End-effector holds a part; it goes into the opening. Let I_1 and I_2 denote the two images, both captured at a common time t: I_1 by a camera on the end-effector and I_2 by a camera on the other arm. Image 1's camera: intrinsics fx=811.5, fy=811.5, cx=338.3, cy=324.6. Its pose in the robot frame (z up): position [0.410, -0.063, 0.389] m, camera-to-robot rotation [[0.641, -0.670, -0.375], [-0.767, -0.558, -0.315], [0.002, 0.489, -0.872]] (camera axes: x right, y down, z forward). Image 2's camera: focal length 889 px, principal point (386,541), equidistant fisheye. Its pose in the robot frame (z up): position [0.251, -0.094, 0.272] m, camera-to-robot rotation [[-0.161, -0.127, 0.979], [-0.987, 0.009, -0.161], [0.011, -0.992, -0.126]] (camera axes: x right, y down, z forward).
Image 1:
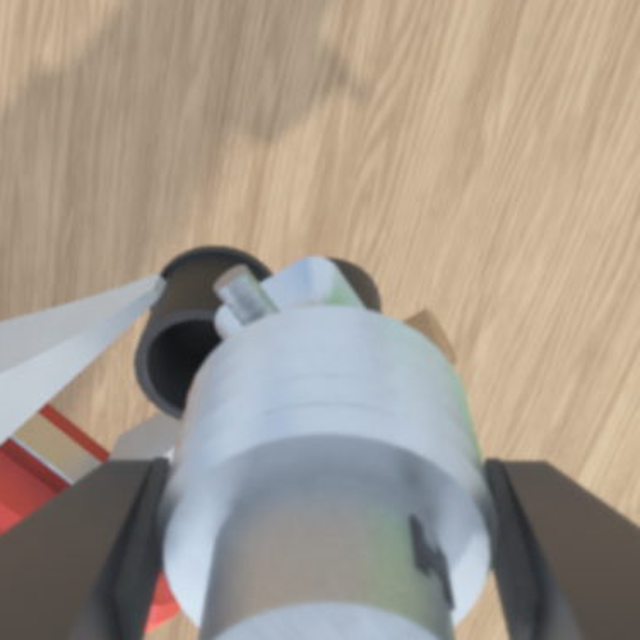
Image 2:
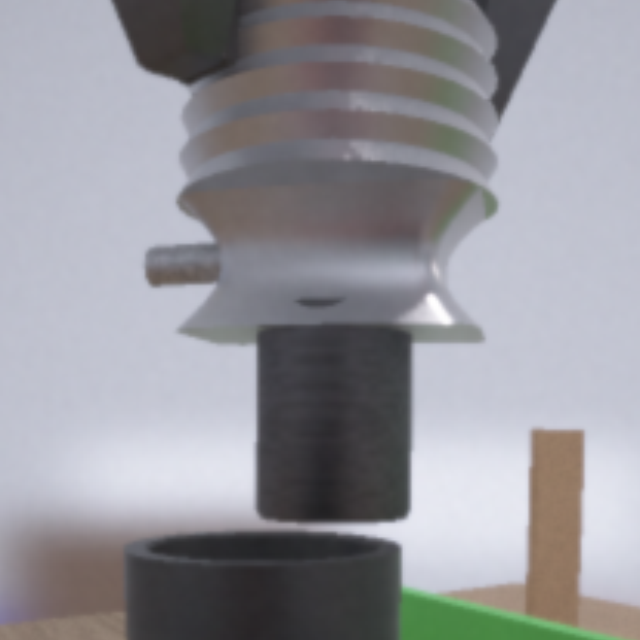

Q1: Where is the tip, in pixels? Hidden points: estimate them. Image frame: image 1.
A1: (328,303)
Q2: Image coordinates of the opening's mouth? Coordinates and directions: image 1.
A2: (202,369)
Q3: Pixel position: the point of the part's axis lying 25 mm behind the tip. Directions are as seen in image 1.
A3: (327,380)
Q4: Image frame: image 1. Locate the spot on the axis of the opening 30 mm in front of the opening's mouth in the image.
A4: (175,474)
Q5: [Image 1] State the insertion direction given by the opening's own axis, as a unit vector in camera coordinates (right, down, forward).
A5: [-0.01, -0.48, 0.87]
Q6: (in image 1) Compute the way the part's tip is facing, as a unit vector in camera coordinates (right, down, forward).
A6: [-0.01, -0.48, 0.87]
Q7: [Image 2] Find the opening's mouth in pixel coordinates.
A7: (262,544)
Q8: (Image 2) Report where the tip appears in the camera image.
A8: (333,517)
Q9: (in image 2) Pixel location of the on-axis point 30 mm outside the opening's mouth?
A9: (266,216)
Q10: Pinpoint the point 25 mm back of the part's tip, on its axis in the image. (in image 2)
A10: (335,309)
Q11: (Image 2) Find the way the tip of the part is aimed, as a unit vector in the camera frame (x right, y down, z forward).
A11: [-0.01, 0.99, 0.12]
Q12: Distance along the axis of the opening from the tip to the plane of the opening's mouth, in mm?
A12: 0.2 mm
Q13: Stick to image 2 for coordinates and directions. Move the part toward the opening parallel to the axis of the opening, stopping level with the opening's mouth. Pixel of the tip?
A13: (333,518)
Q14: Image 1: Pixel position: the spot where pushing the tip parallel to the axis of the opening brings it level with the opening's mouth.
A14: (328,303)
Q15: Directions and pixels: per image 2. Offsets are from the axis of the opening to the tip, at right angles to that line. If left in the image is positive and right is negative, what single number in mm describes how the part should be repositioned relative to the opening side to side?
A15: +7.3 mm
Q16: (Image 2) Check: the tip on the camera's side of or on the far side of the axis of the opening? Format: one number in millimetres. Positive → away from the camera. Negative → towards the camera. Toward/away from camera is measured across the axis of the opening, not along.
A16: 26.2
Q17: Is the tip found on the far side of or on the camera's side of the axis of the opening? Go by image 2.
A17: Far side
